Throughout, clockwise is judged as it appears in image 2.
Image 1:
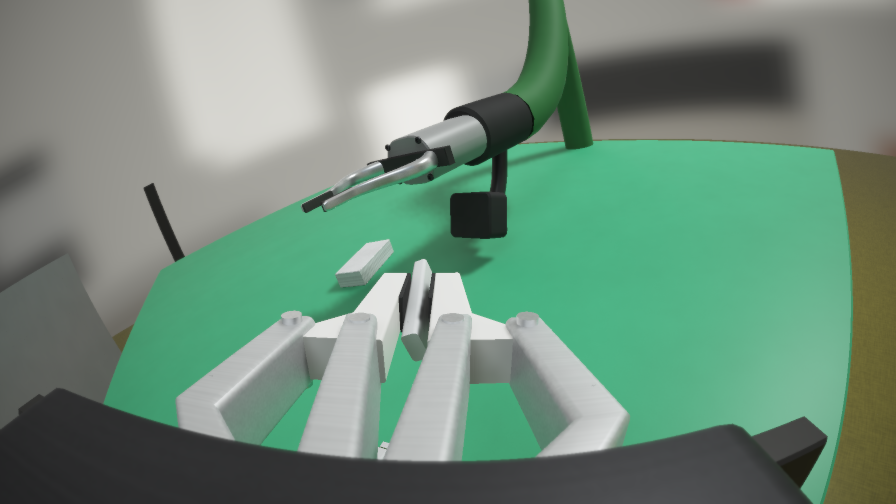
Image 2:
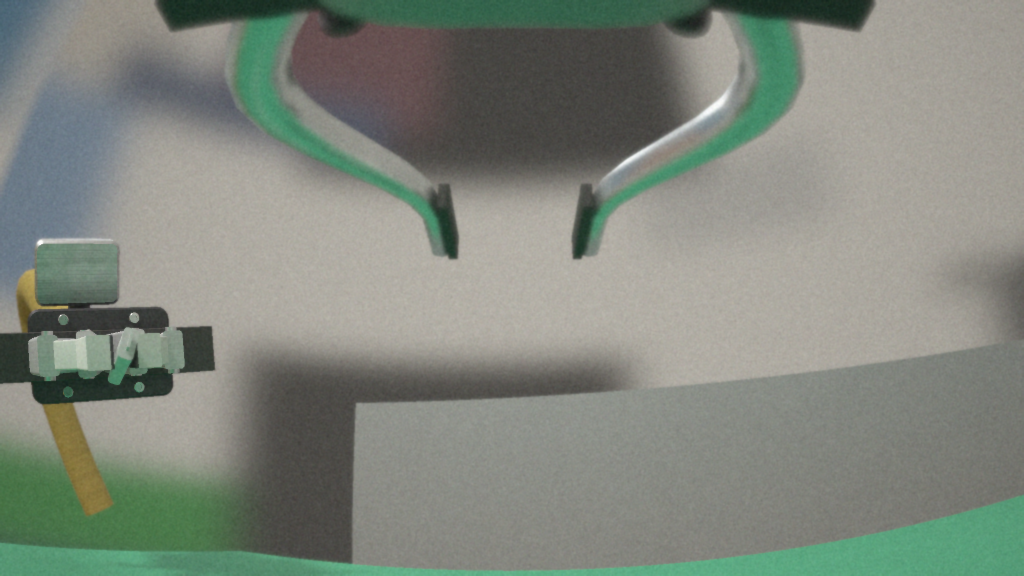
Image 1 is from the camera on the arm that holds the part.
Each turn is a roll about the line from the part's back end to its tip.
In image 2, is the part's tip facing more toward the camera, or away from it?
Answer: Toward

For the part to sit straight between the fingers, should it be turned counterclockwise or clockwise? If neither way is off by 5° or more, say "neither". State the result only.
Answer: Counterclockwise
